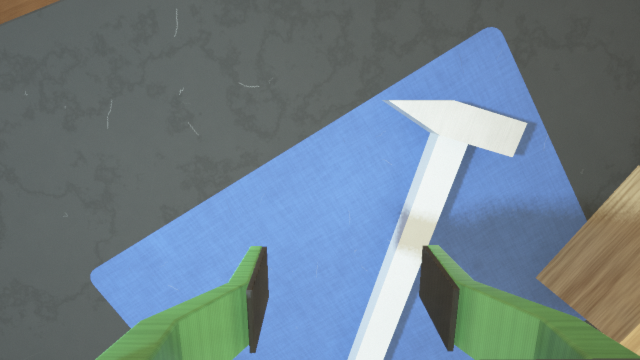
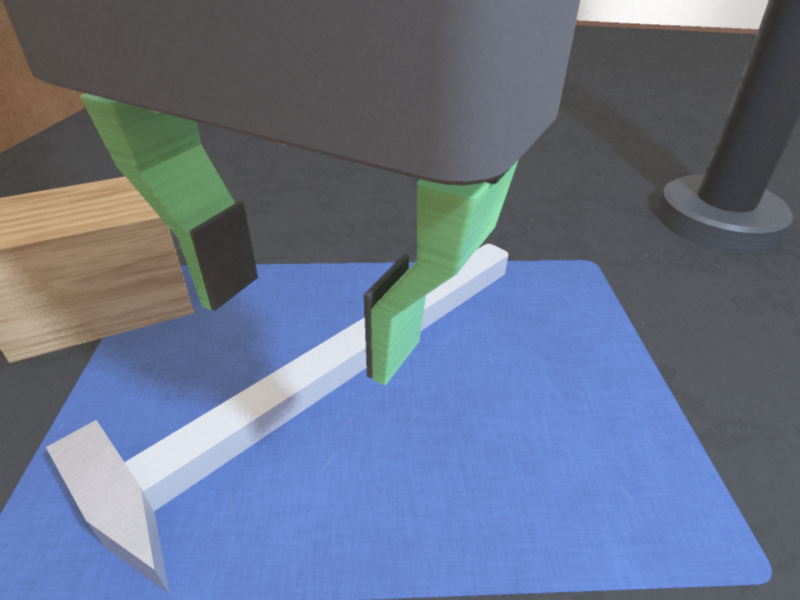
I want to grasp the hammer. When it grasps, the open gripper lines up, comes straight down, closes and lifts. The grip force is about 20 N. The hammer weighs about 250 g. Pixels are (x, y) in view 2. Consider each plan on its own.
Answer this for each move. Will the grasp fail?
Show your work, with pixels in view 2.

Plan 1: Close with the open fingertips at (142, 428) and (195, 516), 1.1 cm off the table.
Way in: clear.
The fingers overlap it by 0.4 cm from their tips.
Width at the pads: 1.8 cm
Once gripped, the pads press on it head-on.
Weight: about 250 g
Center of mass: (163, 462), 0.2 cm horizontally from the middle of where it's gripped
The pads can hold that.
Answer: No

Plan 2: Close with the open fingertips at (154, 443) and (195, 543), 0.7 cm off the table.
Way in: clear.
The fingers overlap it by 1.3 cm from their tips.
Width at the pads: 1.9 cm
Once gripped, the pads press on it head-on.
Weight: about 250 g
Center of mass: (163, 462), 0.4 cm horizontally from the middle of where it's gripped
The pads can hold that.
Answer: No

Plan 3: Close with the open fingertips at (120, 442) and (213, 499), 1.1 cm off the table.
Way in: a finger hits the hammer at (91, 444).
Answer: Yes

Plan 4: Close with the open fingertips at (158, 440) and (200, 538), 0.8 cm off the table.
Way in: clear.
The fingers overlap it by 0.8 cm from their tips.
Width at the pads: 1.9 cm
Once gripped, the pads press on it head-on.
Weight: about 250 g
Center of mass: (163, 462), 0.2 cm horizontally from the middle of where it's gripped
The pads can hold that.
Answer: No

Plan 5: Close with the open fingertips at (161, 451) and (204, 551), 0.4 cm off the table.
Way in: clear.
The fingers overlap it by 1.1 cm from their tips.
Width at the pads: 1.8 cm
Once gripped, the pads press on it head-on.
Weight: about 250 g
Center of mass: (163, 462), 0.2 cm horizontally from the middle of where it's gripped
The pads can hold that.
Answer: No

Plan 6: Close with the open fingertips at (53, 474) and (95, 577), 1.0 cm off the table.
Way in: a finger hits the hammer at (50, 455).
Answer: Yes

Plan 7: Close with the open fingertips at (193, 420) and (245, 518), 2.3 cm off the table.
Way in: clear.
Between the pads: nothing. They close 0.8 cm short of it.
Answer: Yes
